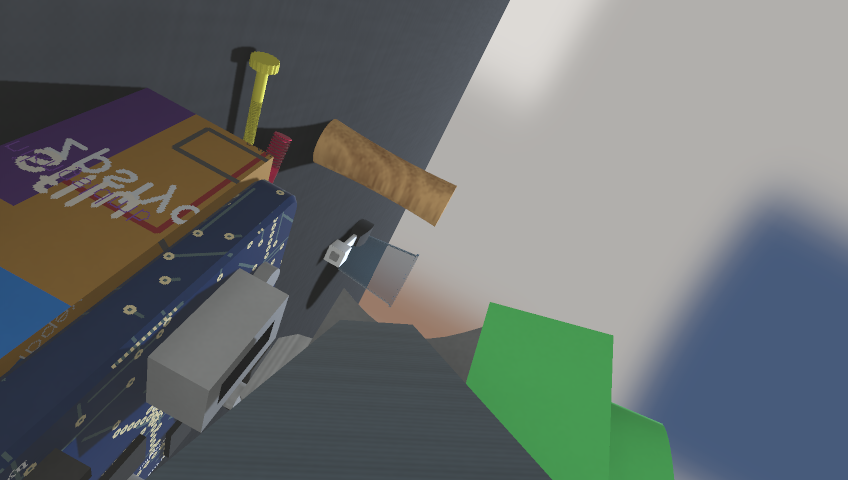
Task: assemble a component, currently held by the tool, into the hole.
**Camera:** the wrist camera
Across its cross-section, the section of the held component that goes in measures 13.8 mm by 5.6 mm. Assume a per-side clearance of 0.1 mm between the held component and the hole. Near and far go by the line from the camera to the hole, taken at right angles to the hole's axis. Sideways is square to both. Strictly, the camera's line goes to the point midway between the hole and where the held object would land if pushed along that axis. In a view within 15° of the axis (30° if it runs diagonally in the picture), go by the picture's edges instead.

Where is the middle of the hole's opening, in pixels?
(247, 360)

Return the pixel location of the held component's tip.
(262, 373)

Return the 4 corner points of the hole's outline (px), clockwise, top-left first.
(274, 319), (268, 340), (217, 404), (221, 384)

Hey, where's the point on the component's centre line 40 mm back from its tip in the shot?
(514, 456)

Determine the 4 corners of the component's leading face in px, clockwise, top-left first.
(278, 337), (282, 354), (244, 411), (239, 395)

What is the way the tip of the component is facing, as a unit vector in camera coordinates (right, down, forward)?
[-0.95, -0.24, 0.19]

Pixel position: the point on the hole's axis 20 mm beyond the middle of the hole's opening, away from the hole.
(357, 421)

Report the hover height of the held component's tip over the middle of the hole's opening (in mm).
3 mm

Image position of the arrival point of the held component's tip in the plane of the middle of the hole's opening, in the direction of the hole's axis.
(244, 363)

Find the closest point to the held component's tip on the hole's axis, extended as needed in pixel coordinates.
(265, 370)

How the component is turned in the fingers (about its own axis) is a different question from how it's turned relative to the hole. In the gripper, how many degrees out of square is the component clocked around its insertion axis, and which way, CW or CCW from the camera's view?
10° CCW

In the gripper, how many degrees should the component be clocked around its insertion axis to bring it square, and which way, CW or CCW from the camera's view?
10° CW

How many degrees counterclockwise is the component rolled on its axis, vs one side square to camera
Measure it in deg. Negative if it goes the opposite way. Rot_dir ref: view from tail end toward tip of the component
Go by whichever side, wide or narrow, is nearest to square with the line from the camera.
-28

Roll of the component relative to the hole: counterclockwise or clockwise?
counterclockwise

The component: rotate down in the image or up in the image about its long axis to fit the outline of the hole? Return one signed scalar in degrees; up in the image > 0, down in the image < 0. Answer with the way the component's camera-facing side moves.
5

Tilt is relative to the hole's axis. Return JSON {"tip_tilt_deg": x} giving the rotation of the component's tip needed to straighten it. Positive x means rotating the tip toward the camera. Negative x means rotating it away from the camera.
{"tip_tilt_deg": 15}

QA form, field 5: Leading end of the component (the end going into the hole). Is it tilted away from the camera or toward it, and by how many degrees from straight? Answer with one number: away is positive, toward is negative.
15°

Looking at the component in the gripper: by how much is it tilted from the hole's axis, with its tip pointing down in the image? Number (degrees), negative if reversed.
9

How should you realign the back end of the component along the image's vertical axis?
Tilt it down
